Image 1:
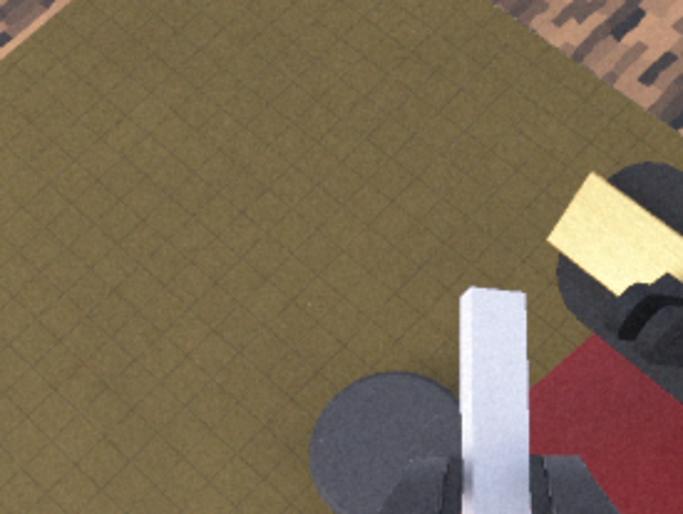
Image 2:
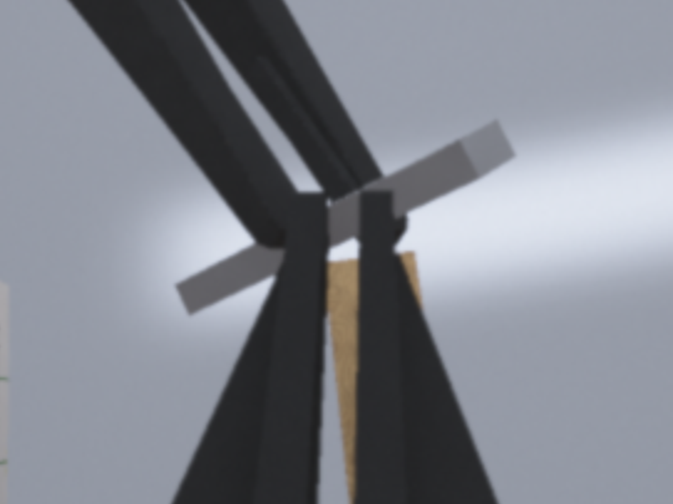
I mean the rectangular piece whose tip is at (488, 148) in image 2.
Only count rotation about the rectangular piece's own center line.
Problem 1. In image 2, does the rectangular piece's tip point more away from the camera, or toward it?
toward

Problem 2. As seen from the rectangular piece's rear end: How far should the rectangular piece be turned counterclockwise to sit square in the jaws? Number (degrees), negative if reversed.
21.0
